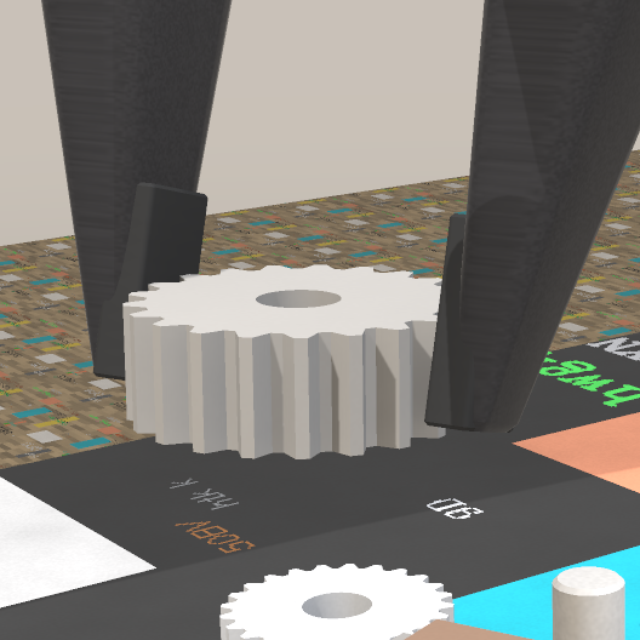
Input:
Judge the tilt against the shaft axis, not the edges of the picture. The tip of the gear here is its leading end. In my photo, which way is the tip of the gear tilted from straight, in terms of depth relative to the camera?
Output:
Toward the camera

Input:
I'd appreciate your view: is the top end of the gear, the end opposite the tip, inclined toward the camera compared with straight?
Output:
No

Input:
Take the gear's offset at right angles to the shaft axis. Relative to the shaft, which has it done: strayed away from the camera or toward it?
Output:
away

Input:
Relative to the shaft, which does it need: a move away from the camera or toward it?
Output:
toward

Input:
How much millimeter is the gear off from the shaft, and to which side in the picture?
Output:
37.9 mm to the left

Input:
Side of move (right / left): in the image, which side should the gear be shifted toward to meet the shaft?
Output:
Right
